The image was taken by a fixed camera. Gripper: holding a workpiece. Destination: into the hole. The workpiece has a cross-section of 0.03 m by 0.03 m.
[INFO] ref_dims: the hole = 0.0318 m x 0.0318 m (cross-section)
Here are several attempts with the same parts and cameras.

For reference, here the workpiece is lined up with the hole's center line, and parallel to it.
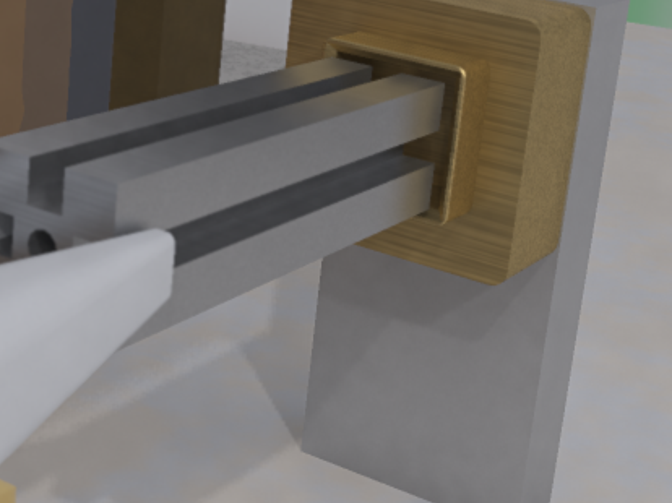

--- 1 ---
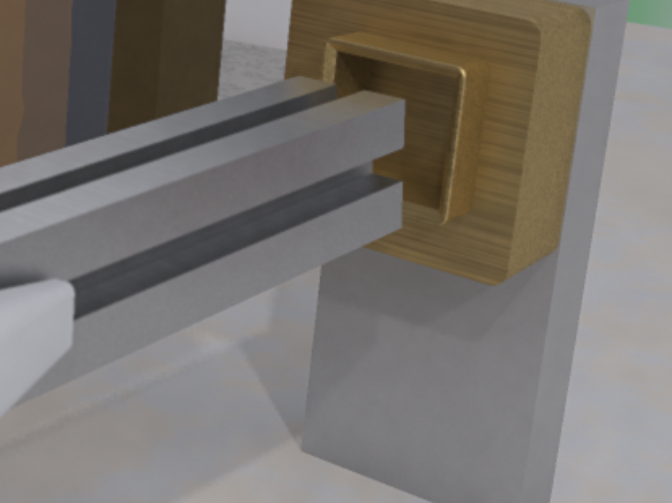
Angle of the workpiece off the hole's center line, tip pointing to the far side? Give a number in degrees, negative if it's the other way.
-9
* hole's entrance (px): [383, 131]
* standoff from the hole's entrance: 13.2 mm

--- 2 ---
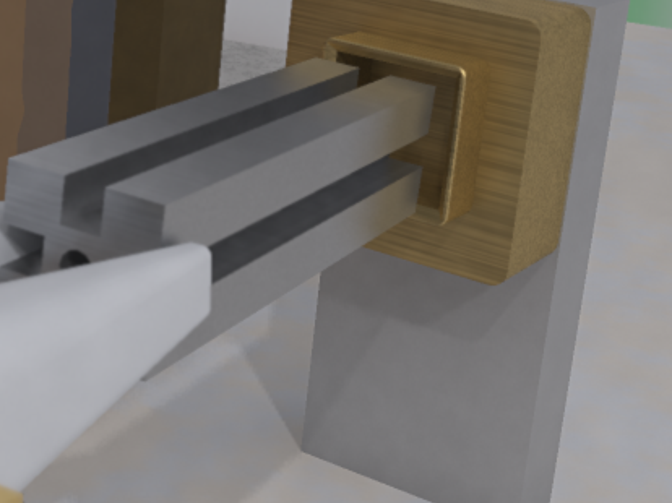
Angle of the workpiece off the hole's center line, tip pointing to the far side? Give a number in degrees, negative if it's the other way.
5
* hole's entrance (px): [383, 131]
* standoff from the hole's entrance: 7.1 mm

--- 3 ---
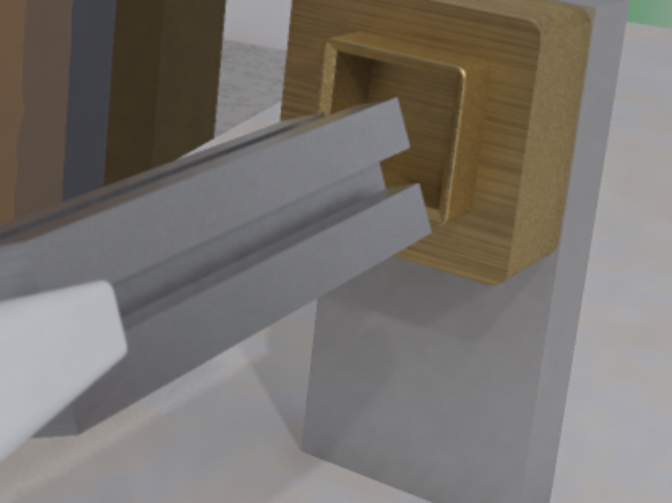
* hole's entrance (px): [383, 131]
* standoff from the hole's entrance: 24.4 mm

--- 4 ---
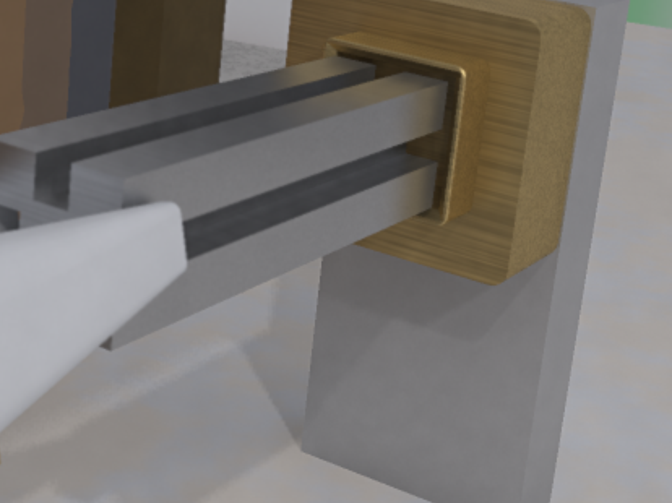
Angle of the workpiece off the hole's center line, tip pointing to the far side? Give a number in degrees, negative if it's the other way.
0
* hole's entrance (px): [383, 131]
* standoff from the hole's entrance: 0.2 mm

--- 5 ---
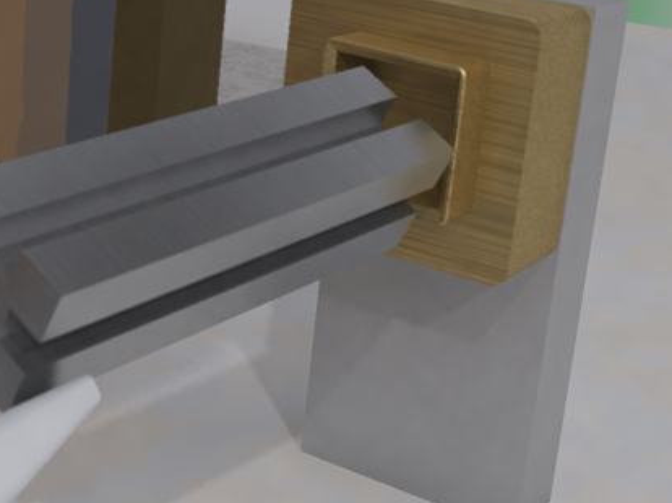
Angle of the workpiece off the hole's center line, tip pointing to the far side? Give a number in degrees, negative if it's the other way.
-7
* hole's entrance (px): [383, 131]
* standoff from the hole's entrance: 7.4 mm

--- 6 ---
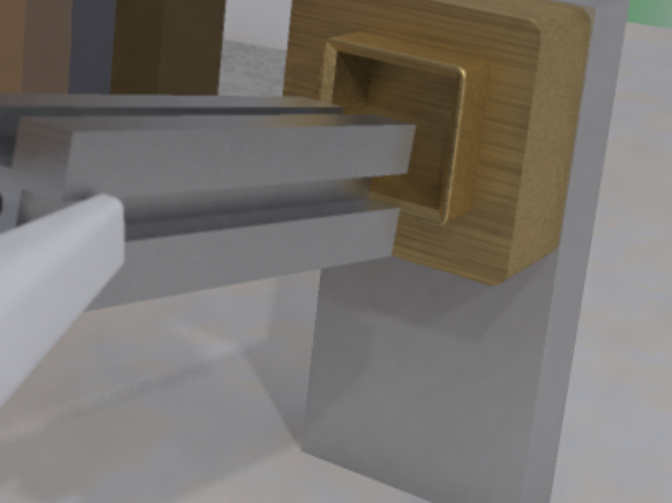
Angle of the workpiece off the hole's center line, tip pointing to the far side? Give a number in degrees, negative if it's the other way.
4
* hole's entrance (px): [383, 131]
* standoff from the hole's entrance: 14.8 mm

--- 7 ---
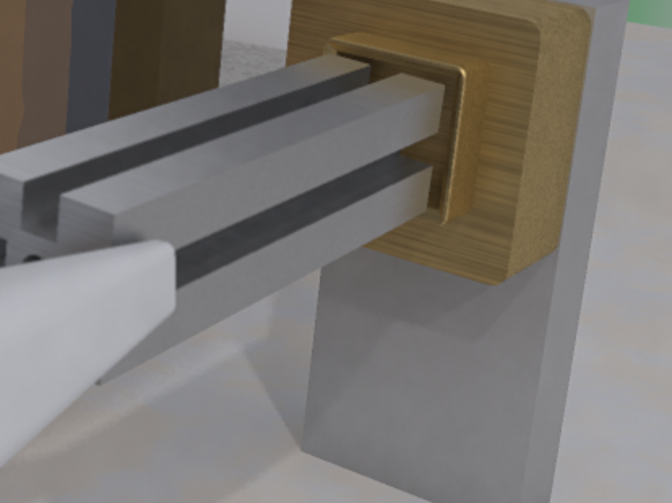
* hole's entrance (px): [383, 131]
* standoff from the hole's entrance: 7.2 mm
